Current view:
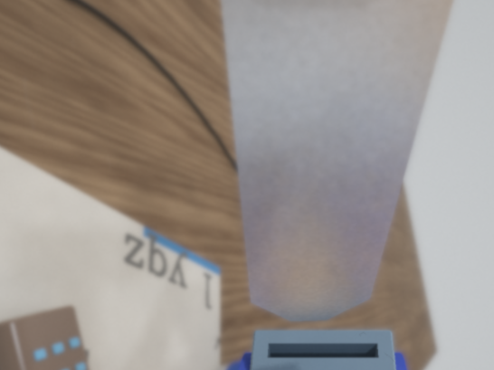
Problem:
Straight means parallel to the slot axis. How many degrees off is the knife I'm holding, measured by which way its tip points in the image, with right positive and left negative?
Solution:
-4°

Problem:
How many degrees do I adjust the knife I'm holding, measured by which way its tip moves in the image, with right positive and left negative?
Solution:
4°

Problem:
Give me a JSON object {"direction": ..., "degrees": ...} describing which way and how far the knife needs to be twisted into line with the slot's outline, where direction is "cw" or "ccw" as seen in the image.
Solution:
{"direction": "cw", "degrees": 4}

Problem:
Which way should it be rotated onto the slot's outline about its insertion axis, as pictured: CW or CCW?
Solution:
CW

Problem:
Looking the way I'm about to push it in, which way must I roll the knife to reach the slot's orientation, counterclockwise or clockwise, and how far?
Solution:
Clockwise, 4°.

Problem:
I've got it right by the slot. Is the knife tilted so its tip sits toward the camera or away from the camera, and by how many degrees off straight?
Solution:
Tip away from the camera, 2°

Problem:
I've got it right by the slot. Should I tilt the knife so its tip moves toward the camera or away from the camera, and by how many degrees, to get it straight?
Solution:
Tip toward the camera, 2°

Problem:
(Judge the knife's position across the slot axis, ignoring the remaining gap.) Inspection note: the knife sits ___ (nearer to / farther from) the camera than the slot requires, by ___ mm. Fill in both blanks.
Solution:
Farther from, 2.4 mm

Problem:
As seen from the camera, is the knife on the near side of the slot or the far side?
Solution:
far

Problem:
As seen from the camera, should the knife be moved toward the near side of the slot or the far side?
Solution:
near

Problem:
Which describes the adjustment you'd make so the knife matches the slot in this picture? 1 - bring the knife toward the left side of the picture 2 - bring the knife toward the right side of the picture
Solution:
2

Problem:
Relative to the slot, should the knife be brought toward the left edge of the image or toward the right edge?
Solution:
It should be brought toward the right edge.
